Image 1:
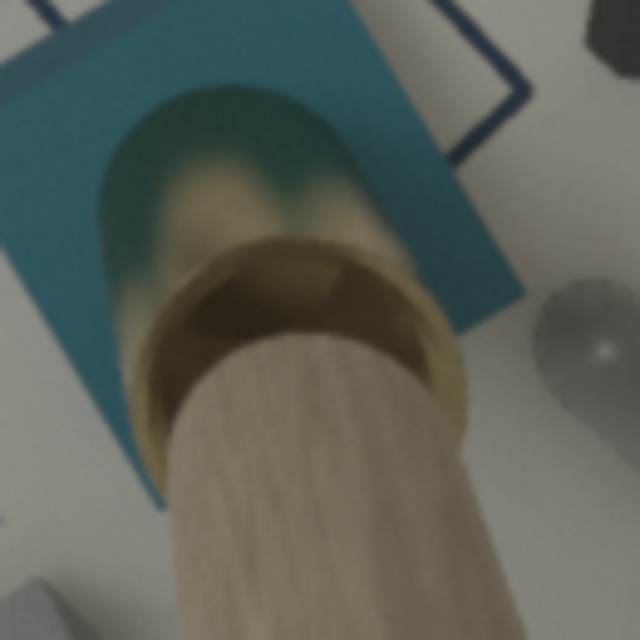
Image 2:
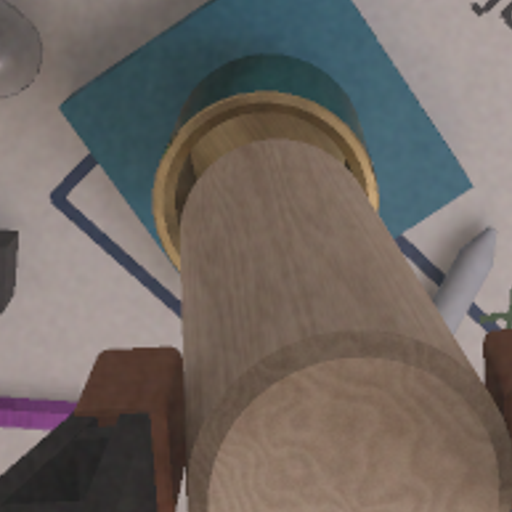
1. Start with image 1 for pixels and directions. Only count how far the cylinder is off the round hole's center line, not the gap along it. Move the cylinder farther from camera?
Yes
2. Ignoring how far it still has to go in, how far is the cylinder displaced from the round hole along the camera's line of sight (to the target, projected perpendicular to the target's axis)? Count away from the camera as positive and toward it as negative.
-1.5 mm
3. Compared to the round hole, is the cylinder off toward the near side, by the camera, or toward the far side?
Toward the near side, 1.5 mm.
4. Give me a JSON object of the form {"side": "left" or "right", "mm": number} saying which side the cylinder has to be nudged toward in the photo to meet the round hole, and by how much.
{"side": "right", "mm": 1.3}
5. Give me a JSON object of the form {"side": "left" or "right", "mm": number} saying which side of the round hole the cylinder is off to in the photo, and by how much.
{"side": "left", "mm": 1.3}
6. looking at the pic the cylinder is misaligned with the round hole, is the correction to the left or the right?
to the right
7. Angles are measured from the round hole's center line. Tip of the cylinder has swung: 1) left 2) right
2
